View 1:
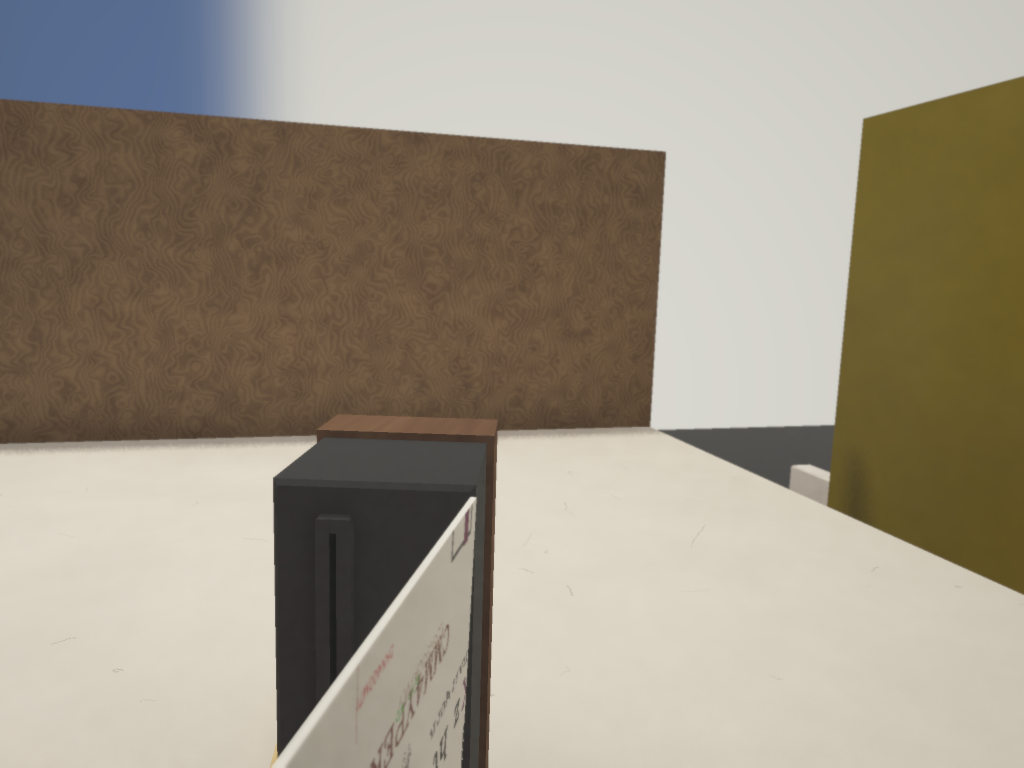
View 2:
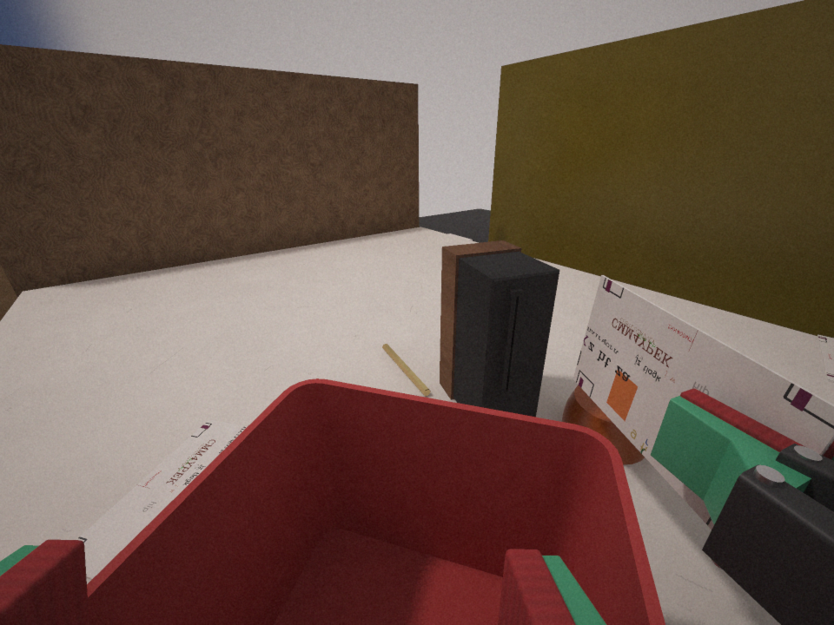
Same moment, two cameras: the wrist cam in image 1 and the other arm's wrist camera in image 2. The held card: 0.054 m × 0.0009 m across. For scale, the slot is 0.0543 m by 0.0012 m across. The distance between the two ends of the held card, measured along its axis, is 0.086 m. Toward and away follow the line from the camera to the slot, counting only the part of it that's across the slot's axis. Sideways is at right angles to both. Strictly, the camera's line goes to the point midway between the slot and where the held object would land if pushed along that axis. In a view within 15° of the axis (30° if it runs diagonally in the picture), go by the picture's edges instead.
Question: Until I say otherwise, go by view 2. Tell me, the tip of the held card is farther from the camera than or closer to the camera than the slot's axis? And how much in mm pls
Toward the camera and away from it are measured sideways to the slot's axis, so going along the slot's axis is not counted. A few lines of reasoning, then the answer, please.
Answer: View 2: tip at (586, 330), slot at (511, 346)
View 1: tip at (465, 661), slot at (333, 675)
Let g be the gap along the axis, d the offset away from view 2's camera, and s the offset downward in view 2
s ≈ -26.9 mm
In view 2 it looks 19.6 mm out along the axis: 0.71 g + 0.71 d + 0.07 s = 19.6
In view 1 it looks 17.6 mm across the axis (right is positive): 0.97 d - 0.24 s = 17.6
Solving: g = 18.8 mm, d = 11.5 mm
Answer: Farther, 11.5 mm
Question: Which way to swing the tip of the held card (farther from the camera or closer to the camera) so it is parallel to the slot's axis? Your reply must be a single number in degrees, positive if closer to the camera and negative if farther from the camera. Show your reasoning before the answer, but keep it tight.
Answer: If it were straight, the held card would be seen about 52° from end-on
It's seen about 46° from end-on
Its tail end leans 52 - 46 = 6° closer to the camera, so its tip points farther from the camera
Answer: 6
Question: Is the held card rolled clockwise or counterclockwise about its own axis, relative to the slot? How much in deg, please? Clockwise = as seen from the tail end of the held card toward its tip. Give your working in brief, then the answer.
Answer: Across its tip, its midline runs from (574, 376) to (601, 278)
Matched to the slot, that would run from (575, 376) to (599, 278)
So it's rolled about 2° clockwise
Answer: Clockwise, 2°
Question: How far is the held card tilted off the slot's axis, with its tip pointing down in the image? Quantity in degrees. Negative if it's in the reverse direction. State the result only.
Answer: -7
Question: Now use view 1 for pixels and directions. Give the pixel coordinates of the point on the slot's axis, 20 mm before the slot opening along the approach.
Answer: (301, 740)
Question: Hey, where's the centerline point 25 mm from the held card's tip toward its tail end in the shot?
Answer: (417, 765)
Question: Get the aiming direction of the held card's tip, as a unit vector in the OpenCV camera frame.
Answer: [0.18, -0.17, 0.97]
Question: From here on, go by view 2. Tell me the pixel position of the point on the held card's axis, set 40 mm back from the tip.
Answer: (652, 384)
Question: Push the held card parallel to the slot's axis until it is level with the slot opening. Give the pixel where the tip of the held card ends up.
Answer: (559, 313)
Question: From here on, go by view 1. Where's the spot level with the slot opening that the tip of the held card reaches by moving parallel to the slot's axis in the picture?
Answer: (473, 608)
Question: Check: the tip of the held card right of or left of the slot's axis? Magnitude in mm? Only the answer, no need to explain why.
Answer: Right, 20.4 mm
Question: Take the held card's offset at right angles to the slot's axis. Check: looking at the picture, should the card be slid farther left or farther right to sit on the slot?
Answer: Farther left
